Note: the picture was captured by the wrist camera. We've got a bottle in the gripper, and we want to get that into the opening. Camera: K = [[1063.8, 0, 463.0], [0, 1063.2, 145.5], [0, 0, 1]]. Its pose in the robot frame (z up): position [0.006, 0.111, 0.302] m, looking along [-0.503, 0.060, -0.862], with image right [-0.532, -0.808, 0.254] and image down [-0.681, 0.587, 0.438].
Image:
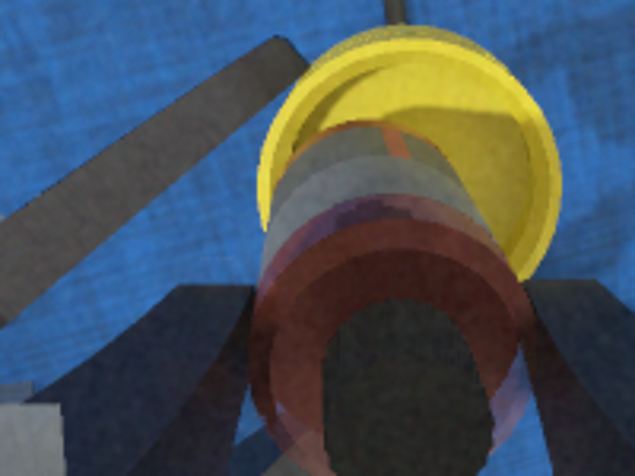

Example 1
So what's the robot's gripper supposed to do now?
Tilt the bottle's rear end 4 degrees left, pivoting on its leading end. Shift the bottle 5.9 mm right. Then guide it straight in.
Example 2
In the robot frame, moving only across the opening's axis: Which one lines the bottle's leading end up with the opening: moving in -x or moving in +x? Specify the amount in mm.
-x, 2.5 mm
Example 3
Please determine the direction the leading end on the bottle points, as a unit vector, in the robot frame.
[-0.28, 0.05, -0.96]
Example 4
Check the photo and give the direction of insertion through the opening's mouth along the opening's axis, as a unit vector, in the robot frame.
[-0.32, 0.00, -0.95]
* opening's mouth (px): (411, 190)
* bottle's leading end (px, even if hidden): (367, 209)
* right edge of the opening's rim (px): (536, 188)
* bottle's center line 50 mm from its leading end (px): (395, 357)
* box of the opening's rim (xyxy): [284, 65, 535, 310]
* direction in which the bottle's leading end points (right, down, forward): [-0.14, -0.20, 0.97]
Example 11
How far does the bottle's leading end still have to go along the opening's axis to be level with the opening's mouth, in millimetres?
Hard to tell when looking along the axis: about 0 to 9 mm. A side view would help.
